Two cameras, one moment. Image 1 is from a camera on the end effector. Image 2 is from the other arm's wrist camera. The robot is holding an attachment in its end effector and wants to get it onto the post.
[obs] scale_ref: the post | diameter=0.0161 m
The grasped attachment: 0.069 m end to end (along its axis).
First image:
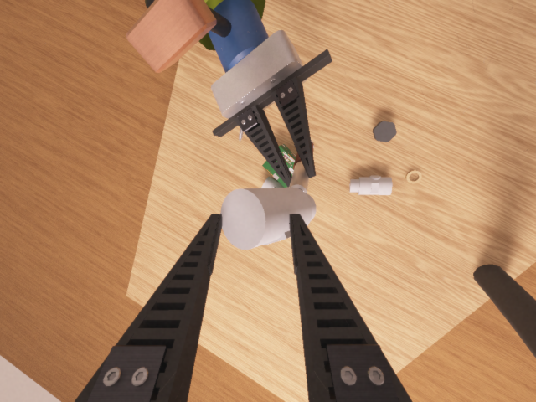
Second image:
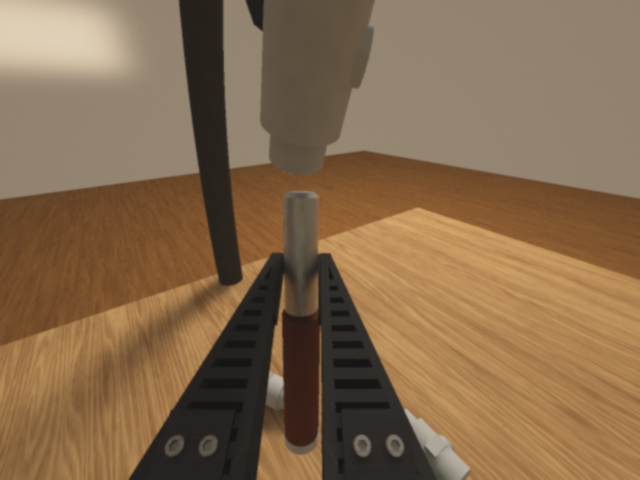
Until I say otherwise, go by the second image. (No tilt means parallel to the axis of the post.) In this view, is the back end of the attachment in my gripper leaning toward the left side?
No

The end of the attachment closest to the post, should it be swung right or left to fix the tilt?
It should be swung right.

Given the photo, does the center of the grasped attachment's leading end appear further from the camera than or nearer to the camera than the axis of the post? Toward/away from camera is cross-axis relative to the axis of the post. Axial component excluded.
further

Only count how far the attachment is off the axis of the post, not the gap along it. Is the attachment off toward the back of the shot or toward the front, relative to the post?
Toward the back

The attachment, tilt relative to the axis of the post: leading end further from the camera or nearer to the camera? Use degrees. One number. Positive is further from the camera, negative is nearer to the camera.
+33

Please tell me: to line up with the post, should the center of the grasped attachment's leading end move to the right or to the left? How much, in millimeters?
right, 1.9 mm

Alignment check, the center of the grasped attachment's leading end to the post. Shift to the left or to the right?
right
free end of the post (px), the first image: (297, 194)
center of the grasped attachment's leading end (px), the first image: (301, 208)
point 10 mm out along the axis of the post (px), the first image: (295, 200)
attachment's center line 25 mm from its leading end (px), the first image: (284, 211)
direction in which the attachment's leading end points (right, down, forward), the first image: [0.59, -0.06, 0.80]
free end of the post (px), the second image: (300, 192)
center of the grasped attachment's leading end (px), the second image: (296, 159)
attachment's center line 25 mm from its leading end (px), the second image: (304, 102)
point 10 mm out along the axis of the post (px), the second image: (300, 168)
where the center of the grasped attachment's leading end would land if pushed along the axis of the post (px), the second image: (296, 190)
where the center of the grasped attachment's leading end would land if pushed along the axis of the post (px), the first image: (303, 199)
